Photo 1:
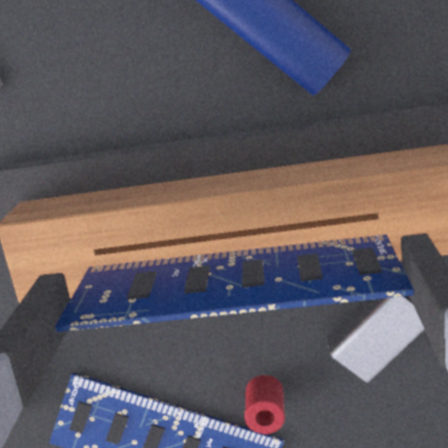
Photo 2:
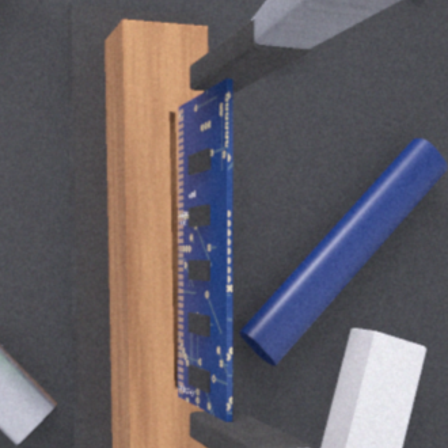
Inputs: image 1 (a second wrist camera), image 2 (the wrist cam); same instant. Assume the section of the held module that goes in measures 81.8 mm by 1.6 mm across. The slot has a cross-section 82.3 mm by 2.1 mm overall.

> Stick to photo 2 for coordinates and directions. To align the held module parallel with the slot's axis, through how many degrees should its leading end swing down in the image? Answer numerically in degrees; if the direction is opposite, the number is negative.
0
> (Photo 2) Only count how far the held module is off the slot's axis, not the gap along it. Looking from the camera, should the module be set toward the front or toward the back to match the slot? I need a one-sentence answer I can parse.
It should be set toward the back.
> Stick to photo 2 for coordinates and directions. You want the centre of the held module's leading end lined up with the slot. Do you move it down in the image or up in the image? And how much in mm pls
0.5 mm up
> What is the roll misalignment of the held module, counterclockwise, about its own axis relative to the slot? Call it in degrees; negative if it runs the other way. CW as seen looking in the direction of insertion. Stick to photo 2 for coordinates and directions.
-1
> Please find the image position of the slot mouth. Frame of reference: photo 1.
(234, 234)
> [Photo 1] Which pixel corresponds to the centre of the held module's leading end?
(236, 253)
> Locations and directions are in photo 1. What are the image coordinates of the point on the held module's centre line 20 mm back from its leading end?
(233, 286)
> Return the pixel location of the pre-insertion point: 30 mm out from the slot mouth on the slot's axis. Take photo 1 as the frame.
(230, 281)
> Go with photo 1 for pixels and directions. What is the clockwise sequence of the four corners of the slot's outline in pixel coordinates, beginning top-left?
(98, 248), (373, 213), (374, 220), (99, 255)
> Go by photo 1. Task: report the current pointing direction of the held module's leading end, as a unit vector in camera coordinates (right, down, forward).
[0.02, -0.34, 0.94]
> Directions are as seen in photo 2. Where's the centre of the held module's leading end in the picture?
(180, 252)
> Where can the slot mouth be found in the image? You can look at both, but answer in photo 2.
(175, 250)
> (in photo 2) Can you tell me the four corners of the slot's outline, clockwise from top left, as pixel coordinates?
(169, 116), (175, 116), (180, 384), (174, 384)
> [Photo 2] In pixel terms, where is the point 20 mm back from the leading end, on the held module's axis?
(208, 251)
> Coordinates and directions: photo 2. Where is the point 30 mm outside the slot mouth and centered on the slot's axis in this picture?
(216, 248)
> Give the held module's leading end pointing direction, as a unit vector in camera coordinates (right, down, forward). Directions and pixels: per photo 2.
[-0.28, 0.00, 0.96]
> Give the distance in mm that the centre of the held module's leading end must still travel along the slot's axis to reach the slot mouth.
9.2 mm
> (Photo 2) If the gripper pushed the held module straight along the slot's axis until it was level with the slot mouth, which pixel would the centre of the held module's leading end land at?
(169, 252)
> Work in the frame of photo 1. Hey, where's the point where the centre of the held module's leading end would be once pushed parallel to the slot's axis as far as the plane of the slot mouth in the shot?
(237, 239)
